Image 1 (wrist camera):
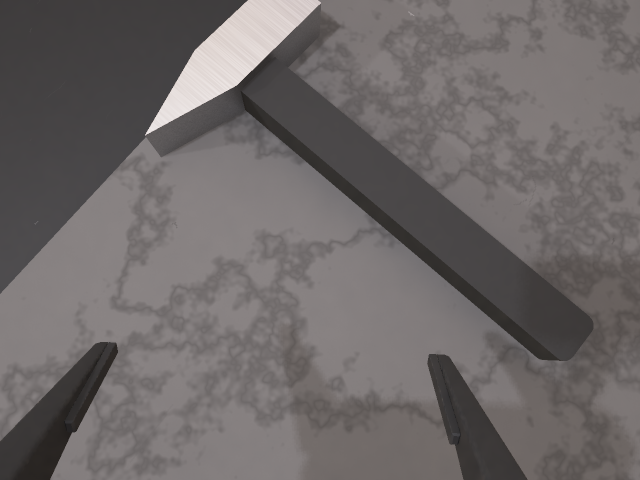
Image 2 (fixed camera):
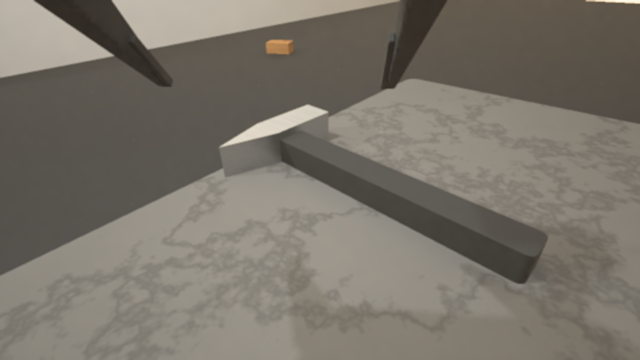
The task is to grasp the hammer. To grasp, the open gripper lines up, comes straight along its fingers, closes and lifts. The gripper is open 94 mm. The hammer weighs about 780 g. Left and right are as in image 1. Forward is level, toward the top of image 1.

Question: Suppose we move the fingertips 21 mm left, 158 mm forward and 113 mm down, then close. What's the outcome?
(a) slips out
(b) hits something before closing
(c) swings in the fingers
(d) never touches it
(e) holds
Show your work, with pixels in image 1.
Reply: Open fingertips: (173, 69) and (334, 77)
Their height above the table: 7 mm
Way in: clear.
The fingers overlap it by 32 mm from their tips.
They meet a corner or a slope.
That's too steep for friction to hold.
Answer: a

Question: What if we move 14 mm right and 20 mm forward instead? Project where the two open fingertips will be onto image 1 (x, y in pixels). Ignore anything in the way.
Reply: (168, 282) and (468, 294)

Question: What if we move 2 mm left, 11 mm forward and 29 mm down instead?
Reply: (142, 316) and (401, 325)

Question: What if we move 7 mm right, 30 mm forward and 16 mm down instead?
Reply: (162, 258) and (433, 269)
